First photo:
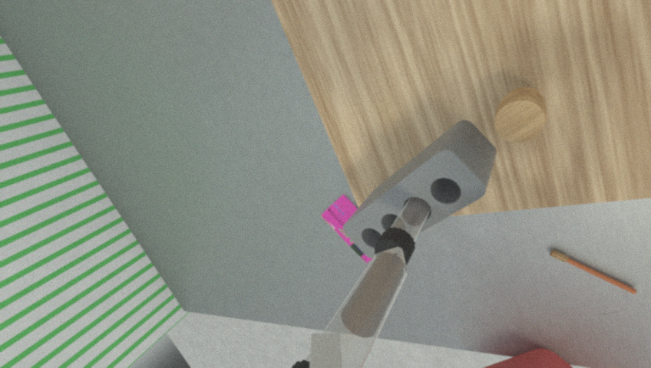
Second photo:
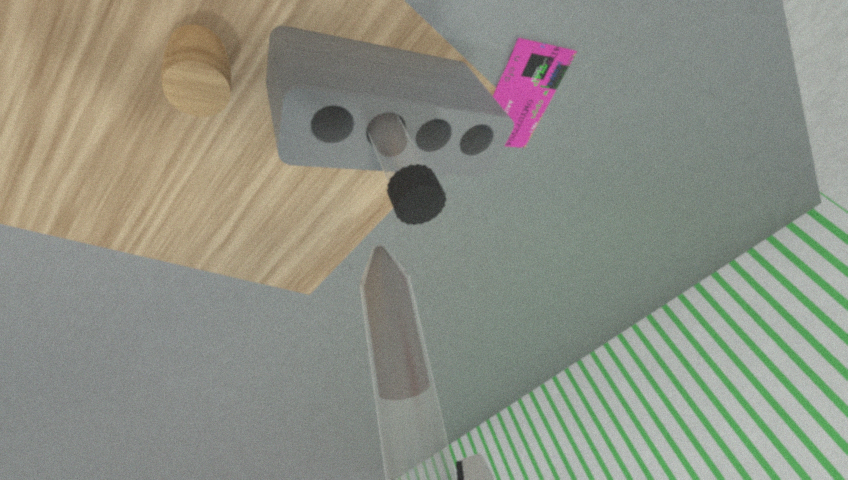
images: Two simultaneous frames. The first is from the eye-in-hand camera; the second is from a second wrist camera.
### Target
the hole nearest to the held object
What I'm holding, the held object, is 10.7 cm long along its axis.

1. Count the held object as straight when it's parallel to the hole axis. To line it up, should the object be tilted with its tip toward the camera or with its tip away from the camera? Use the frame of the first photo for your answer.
Tilt it 6.7° with its tip toward the camera.
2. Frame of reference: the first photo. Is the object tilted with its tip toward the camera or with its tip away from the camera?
It's tilted 6.7° with its tip away from the camera.
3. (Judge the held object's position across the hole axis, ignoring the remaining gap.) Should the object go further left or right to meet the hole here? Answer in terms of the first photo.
right
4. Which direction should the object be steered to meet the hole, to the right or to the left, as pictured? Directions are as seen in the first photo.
It should be steered to the right.
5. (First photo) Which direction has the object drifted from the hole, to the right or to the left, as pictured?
It has drifted to the left.
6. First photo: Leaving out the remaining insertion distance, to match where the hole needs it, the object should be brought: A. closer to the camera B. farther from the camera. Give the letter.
A
